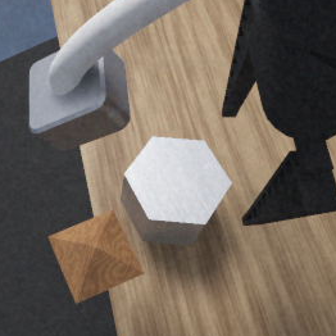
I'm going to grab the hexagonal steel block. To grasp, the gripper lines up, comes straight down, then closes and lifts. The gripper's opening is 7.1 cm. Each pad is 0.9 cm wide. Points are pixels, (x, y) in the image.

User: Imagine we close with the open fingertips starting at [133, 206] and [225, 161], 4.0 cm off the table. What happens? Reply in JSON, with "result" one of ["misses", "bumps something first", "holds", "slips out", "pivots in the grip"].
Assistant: {"result": "holds"}
